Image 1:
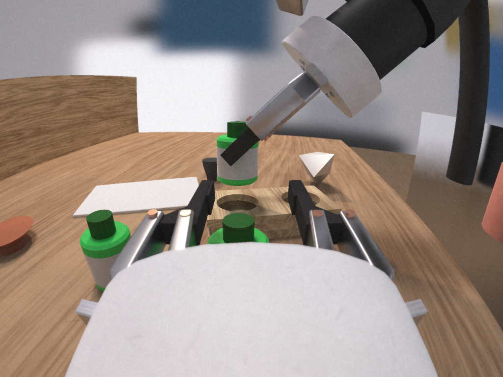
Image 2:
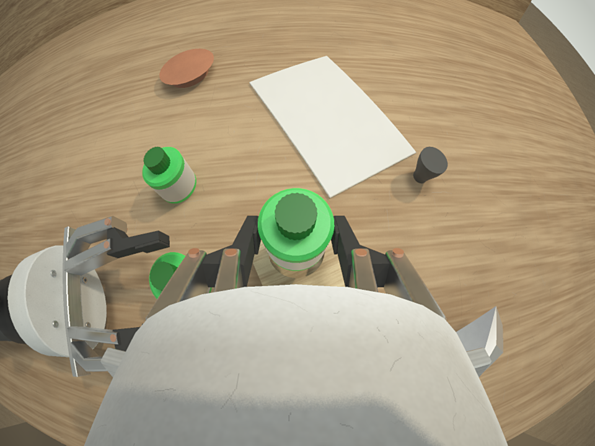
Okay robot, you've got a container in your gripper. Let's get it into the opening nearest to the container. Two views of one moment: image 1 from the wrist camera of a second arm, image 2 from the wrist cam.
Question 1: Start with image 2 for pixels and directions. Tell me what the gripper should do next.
It's lined up and straight, so slide it straight in.

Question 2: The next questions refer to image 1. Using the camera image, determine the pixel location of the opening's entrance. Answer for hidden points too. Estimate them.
(237, 202)

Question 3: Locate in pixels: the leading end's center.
(237, 179)

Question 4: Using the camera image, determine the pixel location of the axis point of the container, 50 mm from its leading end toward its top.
(237, 122)

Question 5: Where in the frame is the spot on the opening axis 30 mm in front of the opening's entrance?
(237, 170)

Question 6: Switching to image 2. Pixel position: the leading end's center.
(296, 241)

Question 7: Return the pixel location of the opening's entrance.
(296, 249)

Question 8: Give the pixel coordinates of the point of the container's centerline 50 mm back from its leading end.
(296, 212)

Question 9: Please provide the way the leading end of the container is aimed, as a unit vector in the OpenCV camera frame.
[0.00, 0.30, 0.95]

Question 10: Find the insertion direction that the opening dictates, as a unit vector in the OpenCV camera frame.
[0.00, 0.30, 0.95]

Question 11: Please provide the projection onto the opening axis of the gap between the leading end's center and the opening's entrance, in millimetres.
21.7 mm

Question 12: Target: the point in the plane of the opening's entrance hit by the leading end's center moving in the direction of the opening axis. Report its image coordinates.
(296, 249)

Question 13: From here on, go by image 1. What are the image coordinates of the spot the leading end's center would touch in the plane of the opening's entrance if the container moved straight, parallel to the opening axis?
(237, 202)
